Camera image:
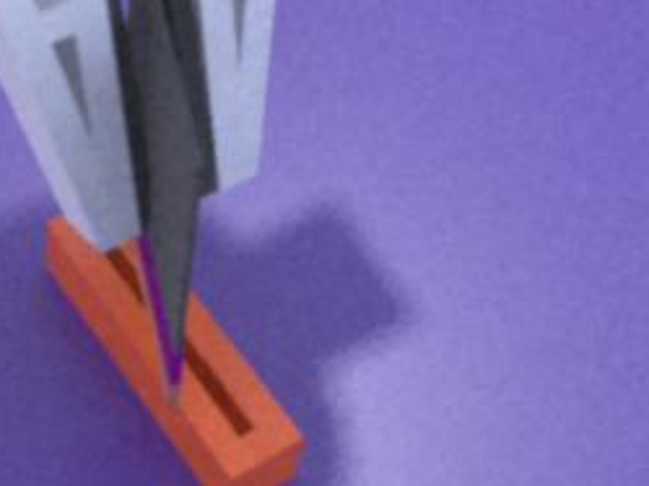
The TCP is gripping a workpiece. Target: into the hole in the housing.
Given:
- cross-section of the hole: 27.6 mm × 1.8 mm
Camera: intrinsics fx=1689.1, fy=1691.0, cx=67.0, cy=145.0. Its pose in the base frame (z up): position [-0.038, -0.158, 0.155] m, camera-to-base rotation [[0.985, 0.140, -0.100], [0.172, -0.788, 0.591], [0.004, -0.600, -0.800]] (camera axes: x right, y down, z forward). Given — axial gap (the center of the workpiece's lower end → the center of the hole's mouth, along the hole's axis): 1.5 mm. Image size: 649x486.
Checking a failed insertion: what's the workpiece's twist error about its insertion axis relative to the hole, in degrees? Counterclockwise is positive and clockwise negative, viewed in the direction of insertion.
-22°
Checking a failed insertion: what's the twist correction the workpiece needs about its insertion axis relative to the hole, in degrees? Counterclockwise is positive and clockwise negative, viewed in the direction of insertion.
22°
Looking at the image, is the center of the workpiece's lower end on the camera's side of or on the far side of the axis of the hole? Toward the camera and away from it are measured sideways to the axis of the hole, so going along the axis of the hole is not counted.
far side
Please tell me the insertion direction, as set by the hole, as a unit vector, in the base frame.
[0.00, 0.00, -1.00]
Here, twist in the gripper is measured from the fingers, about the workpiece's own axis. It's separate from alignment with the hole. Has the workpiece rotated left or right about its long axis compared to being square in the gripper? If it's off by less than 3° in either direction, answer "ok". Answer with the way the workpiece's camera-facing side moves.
left
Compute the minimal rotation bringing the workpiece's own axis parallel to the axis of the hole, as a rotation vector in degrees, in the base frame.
[0, 0, 0]
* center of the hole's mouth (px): [169, 325]
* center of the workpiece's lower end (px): [146, 288]
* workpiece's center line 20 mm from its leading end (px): [155, 172]
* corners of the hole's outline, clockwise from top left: [89, 231], [103, 223], [255, 427], [240, 436]
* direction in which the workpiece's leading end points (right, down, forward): [0.00, 0.60, 0.80]
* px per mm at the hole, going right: 10.0
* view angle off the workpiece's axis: 32°
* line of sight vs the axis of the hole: 31°
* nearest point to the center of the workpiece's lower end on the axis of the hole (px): [170, 317]
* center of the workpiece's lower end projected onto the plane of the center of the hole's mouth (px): [145, 296]
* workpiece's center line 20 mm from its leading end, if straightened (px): [155, 172]
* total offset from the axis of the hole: 4.1 mm
